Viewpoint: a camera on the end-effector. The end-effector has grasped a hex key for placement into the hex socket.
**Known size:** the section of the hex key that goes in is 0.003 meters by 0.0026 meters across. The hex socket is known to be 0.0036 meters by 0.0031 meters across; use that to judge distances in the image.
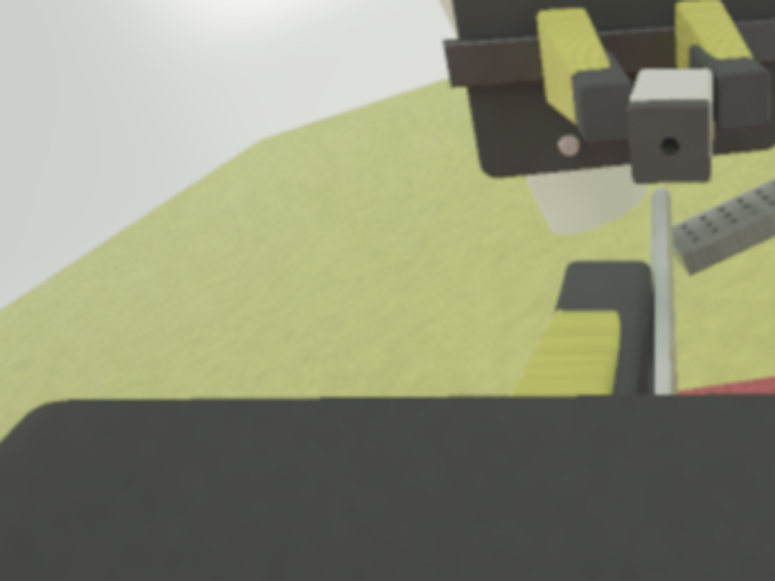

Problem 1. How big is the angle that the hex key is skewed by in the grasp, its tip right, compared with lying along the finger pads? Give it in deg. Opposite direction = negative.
-4

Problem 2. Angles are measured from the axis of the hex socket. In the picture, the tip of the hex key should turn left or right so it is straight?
right

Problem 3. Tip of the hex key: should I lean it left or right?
Right.

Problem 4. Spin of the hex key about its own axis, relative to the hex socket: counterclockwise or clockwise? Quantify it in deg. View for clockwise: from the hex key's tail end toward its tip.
Can't tell exactly from this view: probably between 6° clockwise and 25° counterclockwise. I'd look again from closer, or from another side.
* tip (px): x=661, y=195
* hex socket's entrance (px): x=669, y=146
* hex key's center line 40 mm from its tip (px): x=662, y=335
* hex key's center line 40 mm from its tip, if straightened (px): x=639, y=329
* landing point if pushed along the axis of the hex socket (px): x=669, y=146
